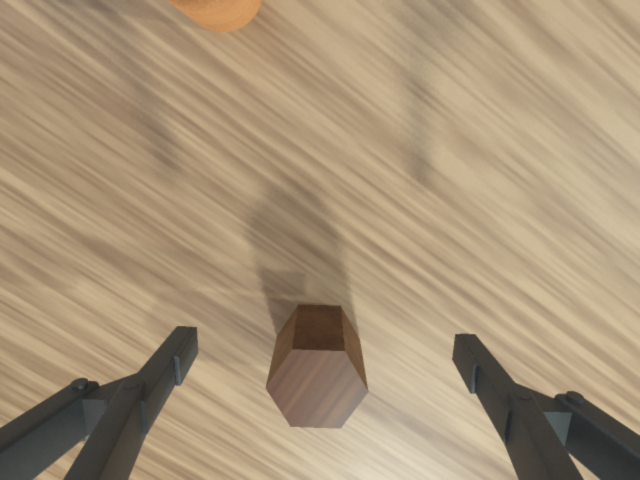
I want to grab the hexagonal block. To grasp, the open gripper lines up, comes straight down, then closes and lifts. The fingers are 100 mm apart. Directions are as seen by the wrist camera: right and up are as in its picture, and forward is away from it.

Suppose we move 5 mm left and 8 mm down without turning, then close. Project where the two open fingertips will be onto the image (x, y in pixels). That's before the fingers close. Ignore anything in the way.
(186, 359) and (441, 366)

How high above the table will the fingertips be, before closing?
47 mm

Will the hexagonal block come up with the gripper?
No
